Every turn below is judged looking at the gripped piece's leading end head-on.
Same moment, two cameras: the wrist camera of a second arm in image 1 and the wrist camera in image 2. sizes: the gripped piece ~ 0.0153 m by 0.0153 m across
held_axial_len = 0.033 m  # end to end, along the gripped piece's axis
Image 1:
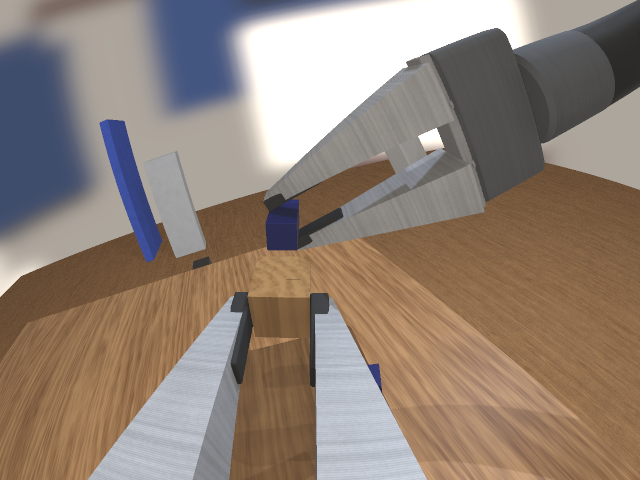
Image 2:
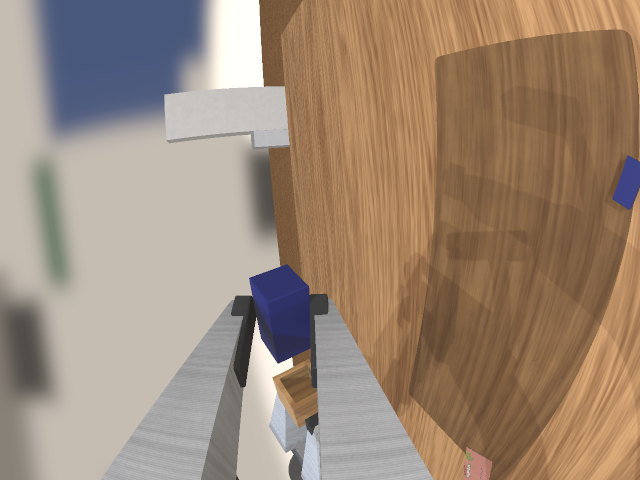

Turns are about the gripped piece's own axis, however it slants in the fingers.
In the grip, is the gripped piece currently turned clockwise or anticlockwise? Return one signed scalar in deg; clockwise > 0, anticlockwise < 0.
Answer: 31

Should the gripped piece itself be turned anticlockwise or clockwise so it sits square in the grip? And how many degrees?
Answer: 31 degrees anticlockwise
